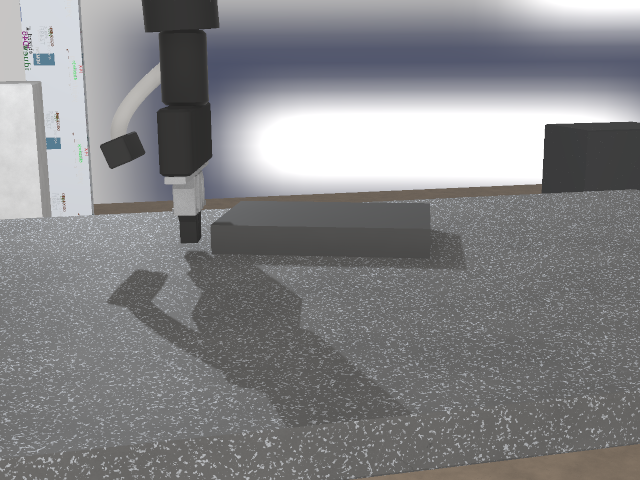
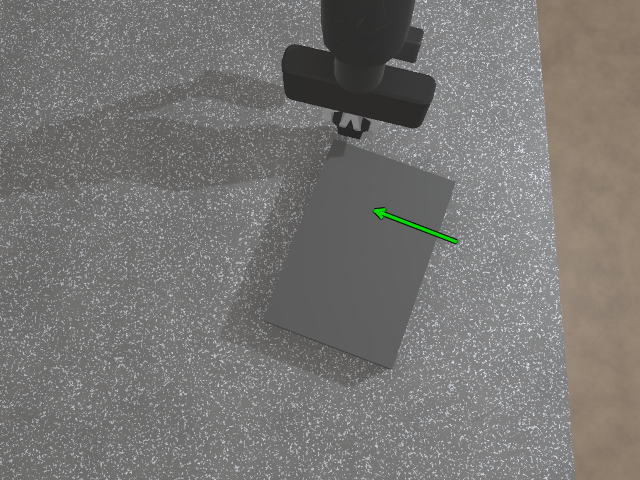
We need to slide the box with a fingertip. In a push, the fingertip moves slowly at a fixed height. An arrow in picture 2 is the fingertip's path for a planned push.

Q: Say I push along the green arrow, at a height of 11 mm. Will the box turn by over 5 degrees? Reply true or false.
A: true
